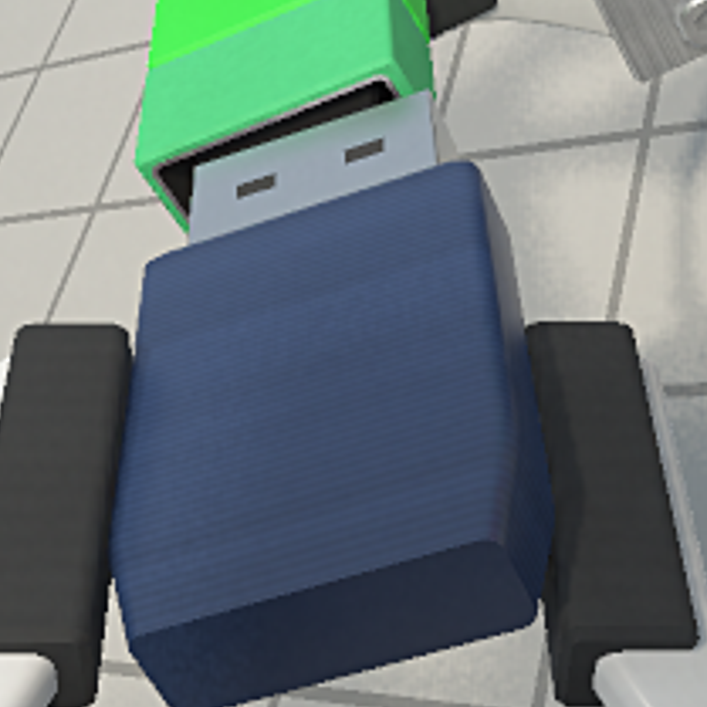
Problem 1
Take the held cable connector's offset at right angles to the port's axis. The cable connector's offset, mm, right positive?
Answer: 3 mm
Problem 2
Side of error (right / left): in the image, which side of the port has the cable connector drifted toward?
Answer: Right
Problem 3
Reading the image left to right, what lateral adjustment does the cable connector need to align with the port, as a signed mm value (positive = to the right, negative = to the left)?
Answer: -3 mm
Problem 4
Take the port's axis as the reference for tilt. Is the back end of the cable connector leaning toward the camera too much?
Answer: Yes
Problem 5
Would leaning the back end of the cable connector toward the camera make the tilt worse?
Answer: Yes
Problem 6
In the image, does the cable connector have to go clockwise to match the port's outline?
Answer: No.
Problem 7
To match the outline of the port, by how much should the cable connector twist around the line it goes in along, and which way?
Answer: Anticlockwise, 5°.
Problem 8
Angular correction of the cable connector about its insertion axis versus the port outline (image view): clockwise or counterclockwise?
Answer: counterclockwise
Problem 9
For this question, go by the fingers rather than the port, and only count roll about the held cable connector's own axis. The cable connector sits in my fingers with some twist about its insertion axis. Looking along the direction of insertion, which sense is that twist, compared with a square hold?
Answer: Counterclockwise
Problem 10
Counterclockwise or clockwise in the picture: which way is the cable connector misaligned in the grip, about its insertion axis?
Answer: counterclockwise
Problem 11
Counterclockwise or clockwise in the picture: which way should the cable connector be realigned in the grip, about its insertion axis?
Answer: clockwise
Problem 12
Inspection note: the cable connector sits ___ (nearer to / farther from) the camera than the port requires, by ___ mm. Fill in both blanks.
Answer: Nearer to, 1 mm
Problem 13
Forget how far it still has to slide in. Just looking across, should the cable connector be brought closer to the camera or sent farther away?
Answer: farther away
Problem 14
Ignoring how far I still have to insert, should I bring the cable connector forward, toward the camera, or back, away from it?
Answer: I should bring it back.
